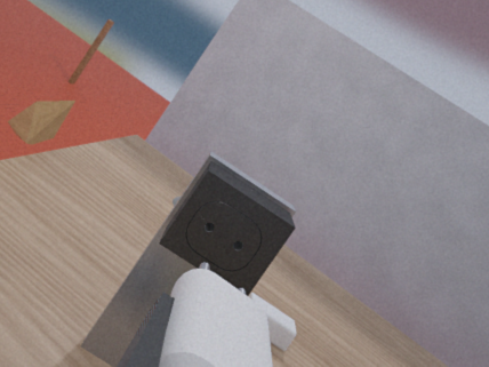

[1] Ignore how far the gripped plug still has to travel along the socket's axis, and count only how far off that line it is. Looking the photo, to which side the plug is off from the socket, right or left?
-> Right
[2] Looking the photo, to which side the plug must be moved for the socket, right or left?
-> Left
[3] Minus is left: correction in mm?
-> -1 mm
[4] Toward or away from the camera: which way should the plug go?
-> Away from the camera
